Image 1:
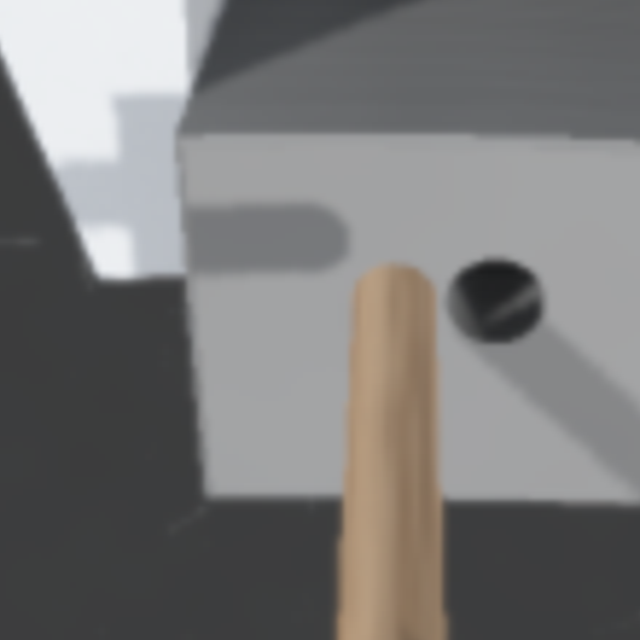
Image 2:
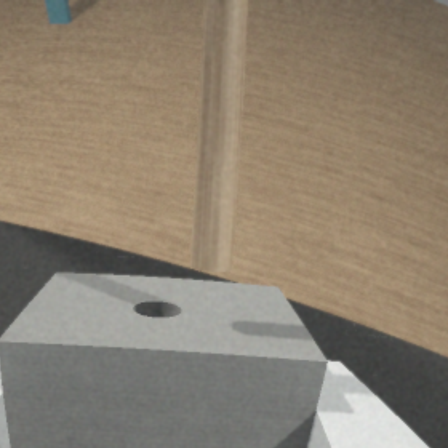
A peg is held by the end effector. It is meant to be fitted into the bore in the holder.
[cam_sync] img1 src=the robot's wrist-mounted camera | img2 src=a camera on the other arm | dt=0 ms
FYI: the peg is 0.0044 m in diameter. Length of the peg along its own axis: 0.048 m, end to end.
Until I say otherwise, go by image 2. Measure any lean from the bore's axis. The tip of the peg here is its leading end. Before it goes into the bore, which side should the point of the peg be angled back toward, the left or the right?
It should be angled back toward the left.
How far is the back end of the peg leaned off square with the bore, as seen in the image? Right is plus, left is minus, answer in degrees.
-2.2°
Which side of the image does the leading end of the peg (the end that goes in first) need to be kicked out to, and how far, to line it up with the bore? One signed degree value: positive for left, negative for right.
2.2°
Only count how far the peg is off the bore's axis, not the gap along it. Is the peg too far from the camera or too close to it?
Too close to the camera, by 3.4 mm.
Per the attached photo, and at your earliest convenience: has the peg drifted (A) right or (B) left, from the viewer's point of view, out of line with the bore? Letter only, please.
A
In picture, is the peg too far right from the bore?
Yes
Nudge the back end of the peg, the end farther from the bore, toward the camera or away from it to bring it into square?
Toward the camera
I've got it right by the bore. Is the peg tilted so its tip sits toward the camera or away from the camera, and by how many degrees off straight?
Tip toward the camera, 3.5°
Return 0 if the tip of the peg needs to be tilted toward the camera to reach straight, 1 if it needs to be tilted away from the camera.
1
